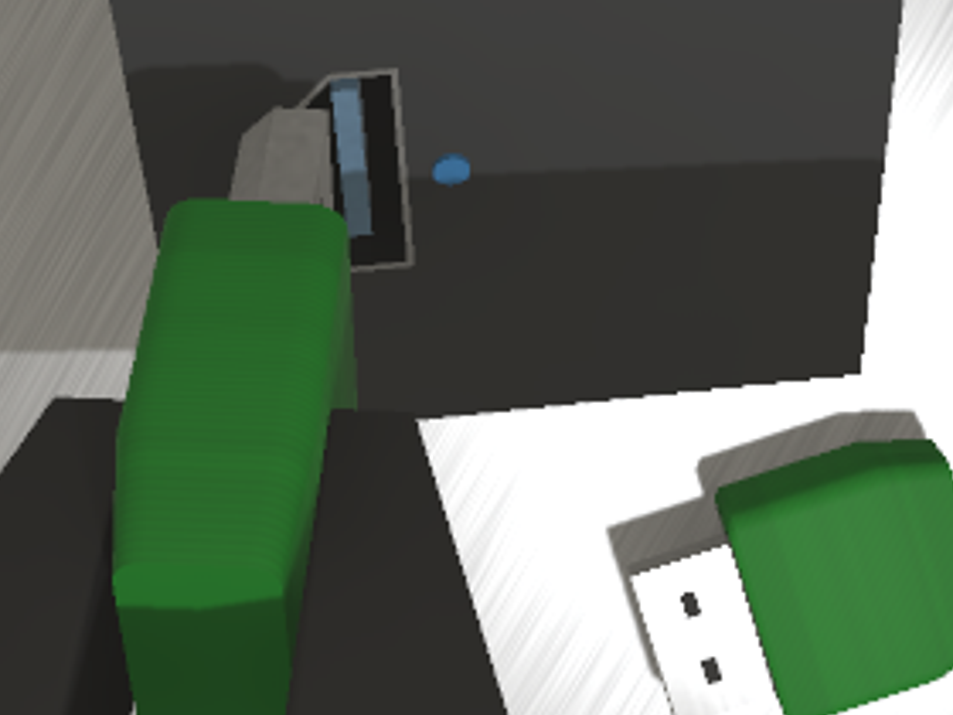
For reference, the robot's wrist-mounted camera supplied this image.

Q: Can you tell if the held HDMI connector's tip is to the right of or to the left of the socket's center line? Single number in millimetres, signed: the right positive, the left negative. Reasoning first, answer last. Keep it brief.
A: Tip at x=291, y=199, socket at x=353, y=175
Gap along the axis ≈ 2.2 mm
Pushed straight in, it lands at x=290, y=169
Its miss has a component of 62.4 px to the left
Scale that way ≈ 18.72 px/mm
Offset = 62.4 / 18.72 = 3.3 mm
Final answer: -3.3
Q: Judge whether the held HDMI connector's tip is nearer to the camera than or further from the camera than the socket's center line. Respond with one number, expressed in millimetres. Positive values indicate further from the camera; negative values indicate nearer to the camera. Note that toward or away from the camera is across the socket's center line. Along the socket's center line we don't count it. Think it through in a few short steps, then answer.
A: Tip at x=291, y=199, socket at x=353, y=175
Gap along the axis ≈ 2.2 mm
Pushed straight in, it lands at x=290, y=169
Its miss has a component of 9.8 px nearer to the camera
Scale that way ≈ 13.05 px/mm
Offset = 9.8 / 13.05 = 0.8 mm
Final answer: -0.8
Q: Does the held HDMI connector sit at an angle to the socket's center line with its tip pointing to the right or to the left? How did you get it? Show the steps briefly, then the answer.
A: Tip at x=291, y=199
20 mm back along its center line: x=237, y=514
If it were straight, that would be at x=301, y=512
The difference has a component of 64.6 px to the left
At about 21.84 px/mm, that's 64.6 / 21.84 = 3.0 mm
Its rear end leans asin(3.0 / 20) = 9° that way, so its tip points to the right
Final answer: right
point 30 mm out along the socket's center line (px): x=383, y=662
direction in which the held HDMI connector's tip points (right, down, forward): [0.03, -0.66, 0.75]
